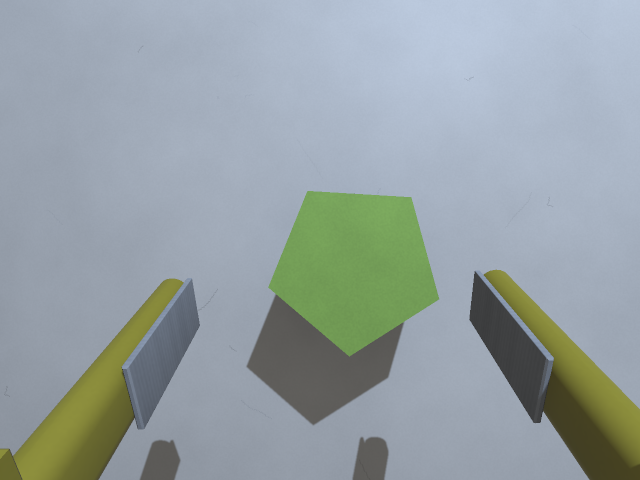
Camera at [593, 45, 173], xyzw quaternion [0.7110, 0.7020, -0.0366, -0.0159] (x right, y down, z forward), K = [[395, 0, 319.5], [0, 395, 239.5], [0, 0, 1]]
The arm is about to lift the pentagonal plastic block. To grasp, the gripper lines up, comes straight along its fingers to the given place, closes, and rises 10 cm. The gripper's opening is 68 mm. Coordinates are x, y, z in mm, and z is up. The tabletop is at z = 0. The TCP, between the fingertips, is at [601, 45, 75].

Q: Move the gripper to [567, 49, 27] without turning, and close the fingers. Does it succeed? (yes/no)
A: yes
